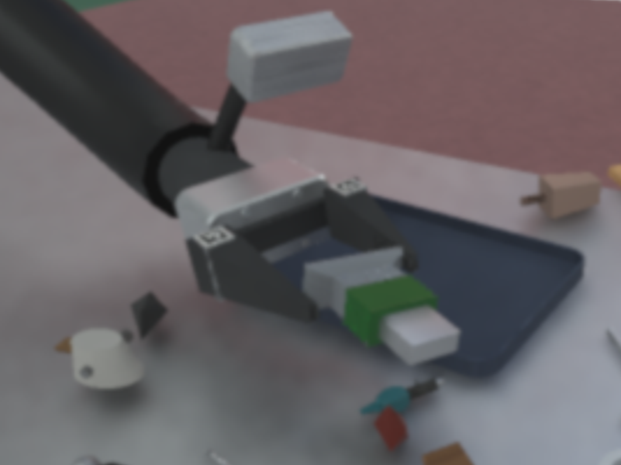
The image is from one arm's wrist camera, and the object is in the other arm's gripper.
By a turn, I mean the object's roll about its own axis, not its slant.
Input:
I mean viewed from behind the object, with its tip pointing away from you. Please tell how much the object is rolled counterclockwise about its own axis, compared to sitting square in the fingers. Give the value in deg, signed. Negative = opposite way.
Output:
11
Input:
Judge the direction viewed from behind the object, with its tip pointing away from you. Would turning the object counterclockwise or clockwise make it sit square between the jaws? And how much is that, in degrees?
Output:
11° clockwise
